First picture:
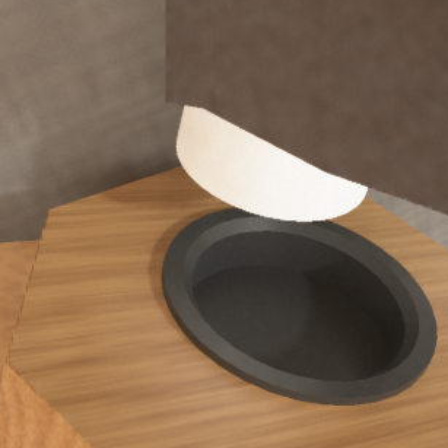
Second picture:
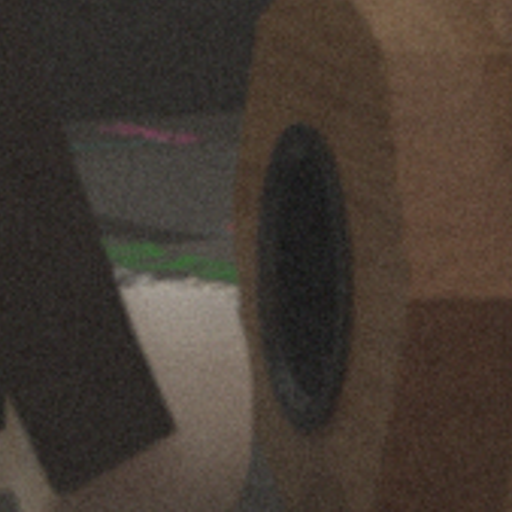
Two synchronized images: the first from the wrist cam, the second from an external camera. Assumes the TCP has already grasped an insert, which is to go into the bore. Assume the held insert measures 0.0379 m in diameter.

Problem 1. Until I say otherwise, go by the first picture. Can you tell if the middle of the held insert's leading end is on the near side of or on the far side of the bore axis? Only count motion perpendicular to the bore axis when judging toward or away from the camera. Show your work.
The first picture: leading end at (273, 159), bore at (303, 289)
The second picture: leading end at (214, 405), bore at (297, 275)
Let g be the gap along the axis, d the offset away from the first picture's camera, and s the offset to the right in the first picture
s ≈ -12.8 mm
In the first picture it looks 20.8 mm out along the axis: 0.81 g + 0.58 d + 0.03 s = 20.8
In the second picture it looks 21.0 mm across the axis (down is positive): 0.68 d - 0.73 s = 21.0
Solving: g = 13.9 mm, d = 17.1 mm
=> far side
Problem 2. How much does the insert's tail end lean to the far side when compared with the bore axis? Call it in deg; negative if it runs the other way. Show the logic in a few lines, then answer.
If it were straight, the insert would be seen about 62° from end-on
It's seen about 59° from end-on
Its tail end leans 62 - 59 = 3° to the near side, so its leading end points to the far side
=> -3
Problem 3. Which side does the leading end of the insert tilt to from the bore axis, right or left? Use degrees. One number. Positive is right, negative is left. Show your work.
Leading end at (273, 159)
10 mm back along its center line: (285, 115)
If it were straight, that would be at (287, 114)
The difference has a component of 1.1 px left
At about 5.29 px/mm, that's 1.1 / 5.29 = 0.2 mm
Its tail end leans asin(0.2 / 10) = 1° that way, so its leading end points right
=> +1
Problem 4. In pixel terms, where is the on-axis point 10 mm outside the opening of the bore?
(318, 244)
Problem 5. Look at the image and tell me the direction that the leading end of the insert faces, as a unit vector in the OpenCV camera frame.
[-0.25, 0.88, 0.41]
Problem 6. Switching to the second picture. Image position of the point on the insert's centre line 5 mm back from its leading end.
(186, 405)
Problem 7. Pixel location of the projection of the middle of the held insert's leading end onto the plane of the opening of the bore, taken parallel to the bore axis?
(293, 404)
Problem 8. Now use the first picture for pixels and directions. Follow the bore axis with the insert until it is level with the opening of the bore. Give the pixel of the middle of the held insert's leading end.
(255, 218)
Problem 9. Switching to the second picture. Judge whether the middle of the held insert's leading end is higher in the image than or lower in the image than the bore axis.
lower
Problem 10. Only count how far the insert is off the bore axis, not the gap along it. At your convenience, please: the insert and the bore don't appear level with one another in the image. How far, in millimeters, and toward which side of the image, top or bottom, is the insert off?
Toward the bottom, 21.0 mm
